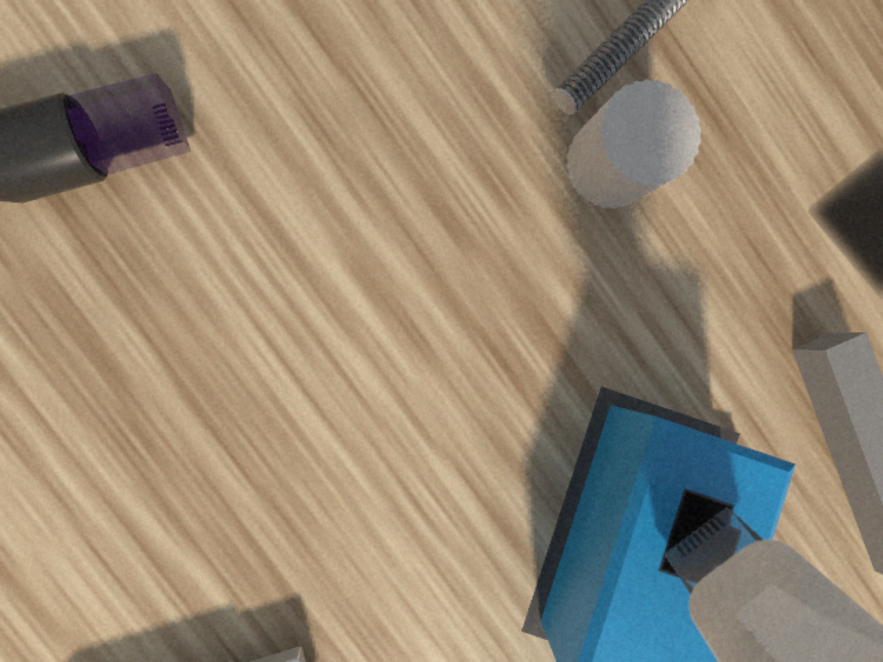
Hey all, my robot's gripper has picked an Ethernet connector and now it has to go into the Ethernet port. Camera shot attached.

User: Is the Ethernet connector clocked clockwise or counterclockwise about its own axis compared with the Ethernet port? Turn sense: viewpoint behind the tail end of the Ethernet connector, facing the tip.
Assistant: Clockwise

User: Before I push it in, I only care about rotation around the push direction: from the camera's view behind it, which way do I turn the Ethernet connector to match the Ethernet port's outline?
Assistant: Counterclockwise

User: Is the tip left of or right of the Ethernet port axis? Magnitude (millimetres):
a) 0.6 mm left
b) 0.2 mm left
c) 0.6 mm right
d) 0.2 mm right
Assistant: c

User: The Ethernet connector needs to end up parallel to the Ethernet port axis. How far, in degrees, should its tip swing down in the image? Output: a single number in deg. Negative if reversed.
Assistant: +7

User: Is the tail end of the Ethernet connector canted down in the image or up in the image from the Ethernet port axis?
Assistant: Down

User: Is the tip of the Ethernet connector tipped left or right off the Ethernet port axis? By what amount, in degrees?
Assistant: Right, 5 deg

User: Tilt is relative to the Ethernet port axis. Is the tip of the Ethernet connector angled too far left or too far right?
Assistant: Too far right

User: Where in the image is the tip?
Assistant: (708, 546)

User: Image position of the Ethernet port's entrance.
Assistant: (696, 537)

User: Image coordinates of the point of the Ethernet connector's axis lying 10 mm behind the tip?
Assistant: (737, 579)

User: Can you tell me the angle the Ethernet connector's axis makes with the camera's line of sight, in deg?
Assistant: 30 deg

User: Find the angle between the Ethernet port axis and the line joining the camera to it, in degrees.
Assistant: 27 deg

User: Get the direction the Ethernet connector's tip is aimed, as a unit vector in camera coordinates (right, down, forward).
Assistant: [0.06, -0.08, 0.99]

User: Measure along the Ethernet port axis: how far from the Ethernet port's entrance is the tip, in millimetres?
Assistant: 2.8 mm

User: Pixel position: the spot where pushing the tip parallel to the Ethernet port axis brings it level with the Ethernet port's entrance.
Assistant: (700, 541)

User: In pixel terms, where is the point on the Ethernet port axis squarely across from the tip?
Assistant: (704, 543)

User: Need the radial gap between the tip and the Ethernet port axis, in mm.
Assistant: 0.8 mm
